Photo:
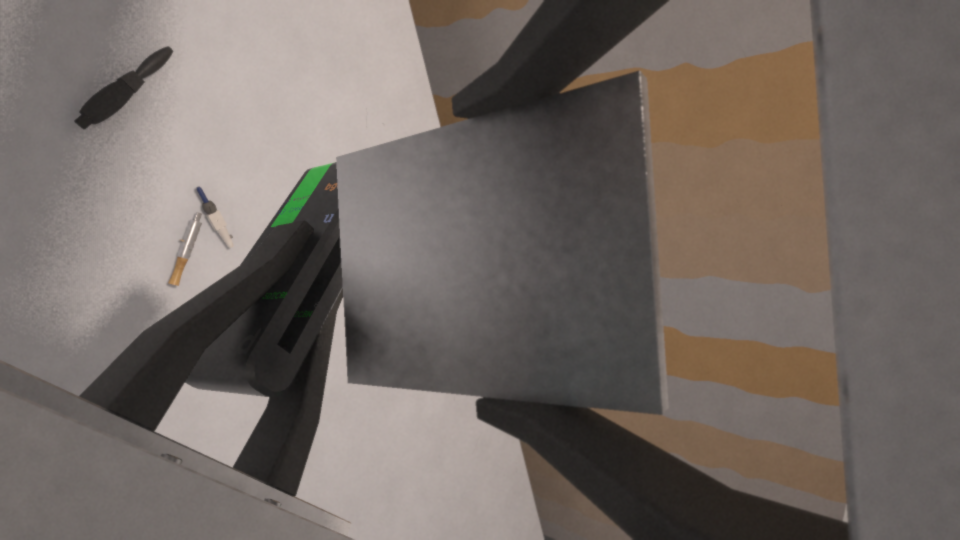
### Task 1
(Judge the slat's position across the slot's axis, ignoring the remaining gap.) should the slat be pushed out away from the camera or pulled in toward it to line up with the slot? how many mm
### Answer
pushed out away from the camera, 10.9 mm

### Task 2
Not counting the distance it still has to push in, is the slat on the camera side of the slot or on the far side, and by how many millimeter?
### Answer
On the camera side, 10.9 mm.

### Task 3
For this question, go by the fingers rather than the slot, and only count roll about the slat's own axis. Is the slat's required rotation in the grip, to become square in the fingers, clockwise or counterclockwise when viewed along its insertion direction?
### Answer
Counterclockwise

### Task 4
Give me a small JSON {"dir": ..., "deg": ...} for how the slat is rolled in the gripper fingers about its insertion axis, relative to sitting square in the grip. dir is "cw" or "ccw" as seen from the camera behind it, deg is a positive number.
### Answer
{"dir": "cw", "deg": 2}

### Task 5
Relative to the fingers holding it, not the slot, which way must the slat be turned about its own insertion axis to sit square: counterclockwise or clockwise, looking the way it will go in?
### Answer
Counterclockwise

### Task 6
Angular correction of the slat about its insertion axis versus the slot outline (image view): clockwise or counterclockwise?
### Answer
clockwise

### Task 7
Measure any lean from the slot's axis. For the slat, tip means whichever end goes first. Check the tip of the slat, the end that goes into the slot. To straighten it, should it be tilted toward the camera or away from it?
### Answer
Toward the camera

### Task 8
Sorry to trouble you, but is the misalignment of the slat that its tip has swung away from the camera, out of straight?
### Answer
Yes

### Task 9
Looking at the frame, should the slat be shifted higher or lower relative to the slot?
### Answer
Higher

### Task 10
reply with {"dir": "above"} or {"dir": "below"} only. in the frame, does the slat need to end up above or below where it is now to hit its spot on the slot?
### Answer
{"dir": "above"}

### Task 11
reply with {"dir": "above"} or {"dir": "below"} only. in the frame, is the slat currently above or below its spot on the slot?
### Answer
{"dir": "below"}
